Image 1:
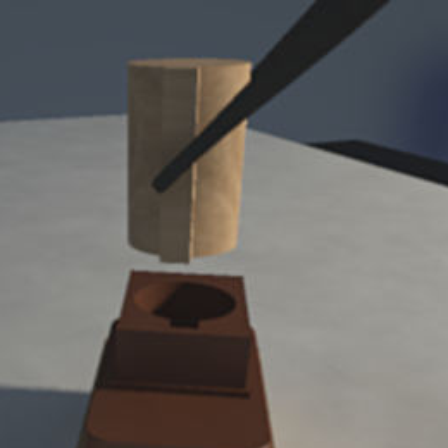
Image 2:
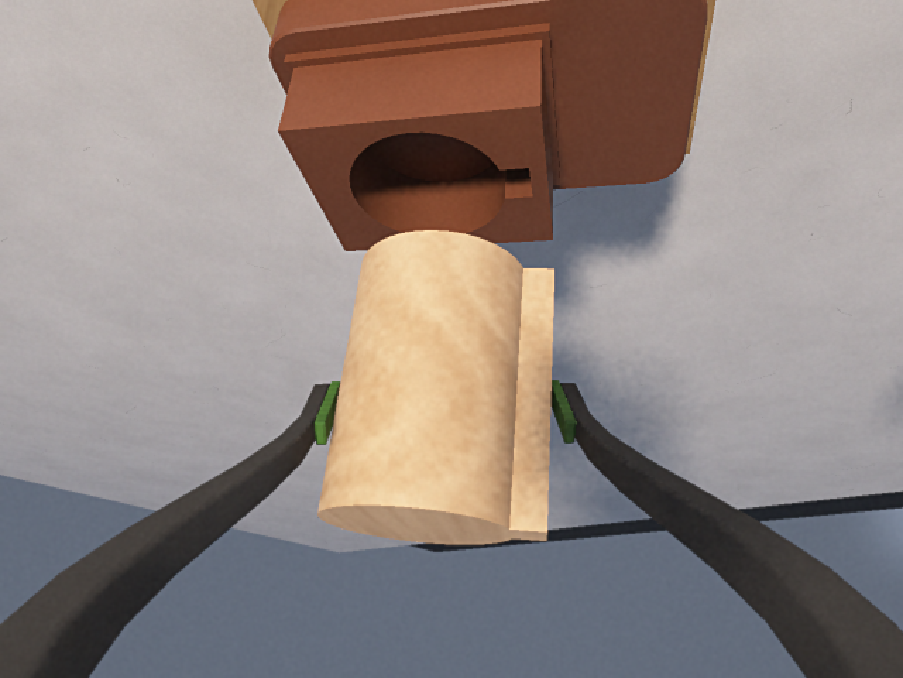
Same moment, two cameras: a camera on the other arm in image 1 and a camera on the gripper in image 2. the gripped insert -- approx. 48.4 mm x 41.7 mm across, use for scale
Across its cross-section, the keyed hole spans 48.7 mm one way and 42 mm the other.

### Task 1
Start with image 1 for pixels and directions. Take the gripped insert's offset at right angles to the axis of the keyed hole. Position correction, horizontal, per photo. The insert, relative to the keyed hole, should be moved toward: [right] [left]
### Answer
Right
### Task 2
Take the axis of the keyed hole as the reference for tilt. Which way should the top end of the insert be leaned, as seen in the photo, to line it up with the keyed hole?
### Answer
Right
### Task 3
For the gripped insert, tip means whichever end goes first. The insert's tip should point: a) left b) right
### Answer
a
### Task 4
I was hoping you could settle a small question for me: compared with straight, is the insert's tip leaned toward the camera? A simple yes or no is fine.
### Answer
Yes
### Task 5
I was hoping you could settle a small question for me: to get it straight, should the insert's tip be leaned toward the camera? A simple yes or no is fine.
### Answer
No
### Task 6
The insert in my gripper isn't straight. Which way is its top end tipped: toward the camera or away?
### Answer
Away from the camera.
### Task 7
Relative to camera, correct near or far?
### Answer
Far
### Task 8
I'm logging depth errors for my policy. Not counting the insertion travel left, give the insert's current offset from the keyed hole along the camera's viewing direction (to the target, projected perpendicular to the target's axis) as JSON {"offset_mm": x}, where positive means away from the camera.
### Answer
{"offset_mm": -6}
